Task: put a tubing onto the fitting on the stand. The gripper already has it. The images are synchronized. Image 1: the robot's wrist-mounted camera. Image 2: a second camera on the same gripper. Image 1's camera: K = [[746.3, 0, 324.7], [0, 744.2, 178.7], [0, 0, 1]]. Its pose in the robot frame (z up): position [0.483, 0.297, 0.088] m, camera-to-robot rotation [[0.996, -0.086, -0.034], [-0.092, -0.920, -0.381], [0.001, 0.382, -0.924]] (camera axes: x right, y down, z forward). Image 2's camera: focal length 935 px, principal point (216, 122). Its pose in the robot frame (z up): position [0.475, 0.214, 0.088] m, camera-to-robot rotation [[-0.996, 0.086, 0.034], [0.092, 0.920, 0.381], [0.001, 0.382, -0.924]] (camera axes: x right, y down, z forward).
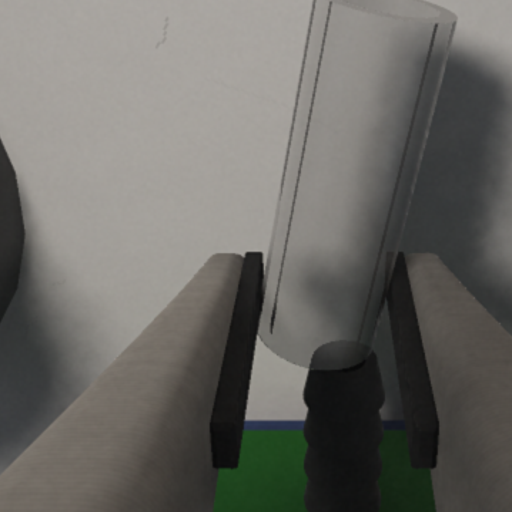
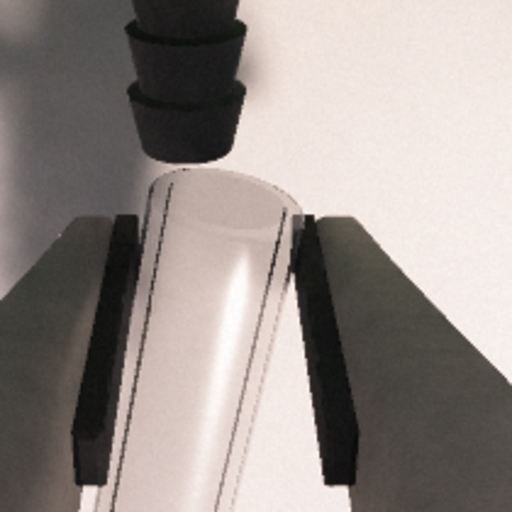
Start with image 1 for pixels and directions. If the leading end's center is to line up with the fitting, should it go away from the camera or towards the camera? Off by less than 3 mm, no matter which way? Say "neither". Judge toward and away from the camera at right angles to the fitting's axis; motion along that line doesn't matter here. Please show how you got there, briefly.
Image 1: leading end at (314, 332), fitting at (344, 359)
Image 2: leading end at (227, 200), fitting at (187, 145)
Let g be the gap along the axis, d the offset away from image 1's camera, and s the offset to the right in image 1
s ≈ -3.3 mm
In image 1 it looks 2.8 mm out along the axis: 0.81 g + 0.59 d + 0.01 s = 2.8
In image 2 it looks 4.6 mm out along the axis: 0.91 g - 0.4 d - 0.01 s = 4.6
Solving: g = 4.4 mm, d = -1.3 mm
Answer: neither

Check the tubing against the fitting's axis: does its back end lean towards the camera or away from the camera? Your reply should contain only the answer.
Towards

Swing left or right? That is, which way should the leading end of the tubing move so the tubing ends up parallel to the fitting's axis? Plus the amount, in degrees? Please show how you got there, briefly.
Leading end at (314, 332)
30 mm back along its center line: (370, 73)
If it were straight, that would be at (313, 66)
The difference has a component of 56.8 px right
At about 10.59 px/mm, that's 56.8 / 10.59 = 5.4 mm
Its back end leans asin(5.4 / 30) = 10° that way, so its leading end points left
Answer: 10° right
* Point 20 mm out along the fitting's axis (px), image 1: (346, 199)
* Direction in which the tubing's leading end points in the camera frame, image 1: [-0.18, 0.90, 0.40]
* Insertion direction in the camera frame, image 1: [0.00, 0.92, 0.38]
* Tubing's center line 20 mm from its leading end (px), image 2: (186, 396)
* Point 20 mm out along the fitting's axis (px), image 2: (189, 346)
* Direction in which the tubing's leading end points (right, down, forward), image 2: [0.18, -0.92, -0.35]
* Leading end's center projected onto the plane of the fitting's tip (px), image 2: (228, 151)
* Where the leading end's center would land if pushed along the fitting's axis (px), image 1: (315, 365)

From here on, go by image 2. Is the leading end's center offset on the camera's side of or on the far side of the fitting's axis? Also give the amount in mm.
1.2 mm to the camera's side

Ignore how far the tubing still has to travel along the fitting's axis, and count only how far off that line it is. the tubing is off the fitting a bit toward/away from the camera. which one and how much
toward, 1.2 mm
